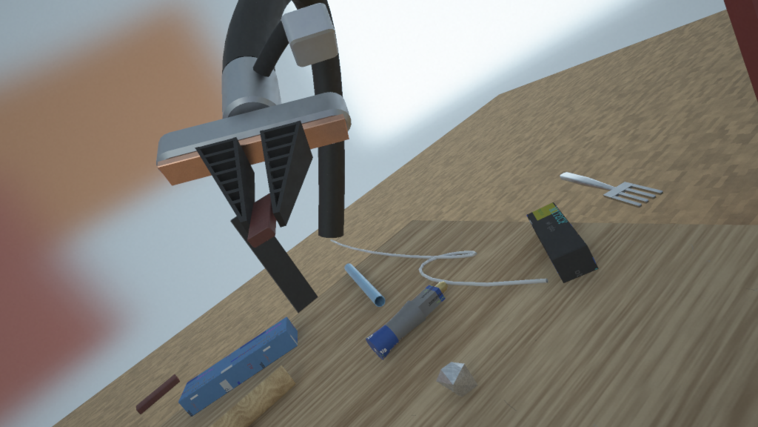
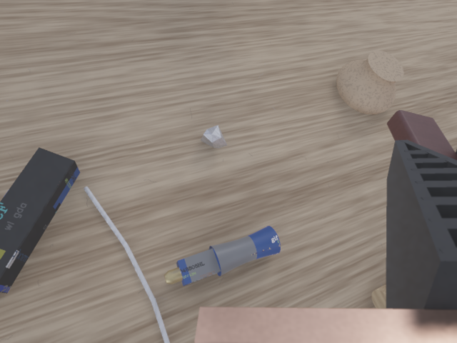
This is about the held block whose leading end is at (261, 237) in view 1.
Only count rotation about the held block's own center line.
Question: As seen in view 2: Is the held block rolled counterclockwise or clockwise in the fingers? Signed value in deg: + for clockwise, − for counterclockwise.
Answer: +17.8
